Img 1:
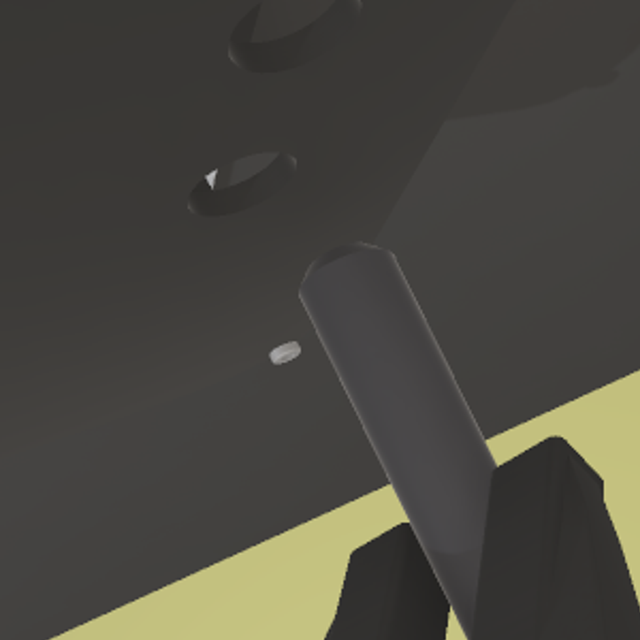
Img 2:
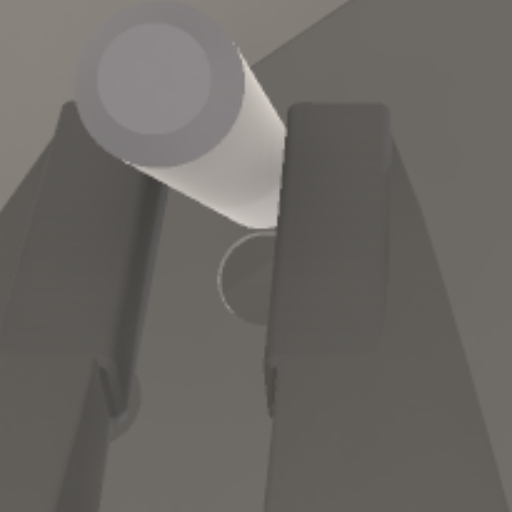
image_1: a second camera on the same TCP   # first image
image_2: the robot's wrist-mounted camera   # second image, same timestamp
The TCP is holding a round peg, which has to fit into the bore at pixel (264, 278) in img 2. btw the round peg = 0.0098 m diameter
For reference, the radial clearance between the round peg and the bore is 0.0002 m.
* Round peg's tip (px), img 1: [339, 260]
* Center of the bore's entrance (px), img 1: [243, 185]
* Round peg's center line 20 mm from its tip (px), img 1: [430, 447]
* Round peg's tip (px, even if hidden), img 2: [263, 182]
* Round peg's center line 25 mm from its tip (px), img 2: [233, 154]
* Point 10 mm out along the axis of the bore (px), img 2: [254, 269]
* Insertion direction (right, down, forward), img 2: [-0.02, 0.15, 0.99]
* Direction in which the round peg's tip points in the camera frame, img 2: [-0.03, 0.09, 1.00]
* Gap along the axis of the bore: 6.8 mm
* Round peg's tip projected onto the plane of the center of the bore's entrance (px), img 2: [269, 192]
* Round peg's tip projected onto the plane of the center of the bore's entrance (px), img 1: [305, 197]
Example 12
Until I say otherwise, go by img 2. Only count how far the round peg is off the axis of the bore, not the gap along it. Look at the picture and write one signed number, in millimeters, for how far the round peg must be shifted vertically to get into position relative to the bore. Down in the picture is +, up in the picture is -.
+9.4 mm
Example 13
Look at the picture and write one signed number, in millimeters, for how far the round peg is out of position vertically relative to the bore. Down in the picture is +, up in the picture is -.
-9.4 mm
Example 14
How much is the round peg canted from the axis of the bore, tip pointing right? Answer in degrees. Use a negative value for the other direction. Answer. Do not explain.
0
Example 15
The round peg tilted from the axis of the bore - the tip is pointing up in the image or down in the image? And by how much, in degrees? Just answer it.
4° up
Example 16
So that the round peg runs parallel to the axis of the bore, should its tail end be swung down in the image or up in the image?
Up
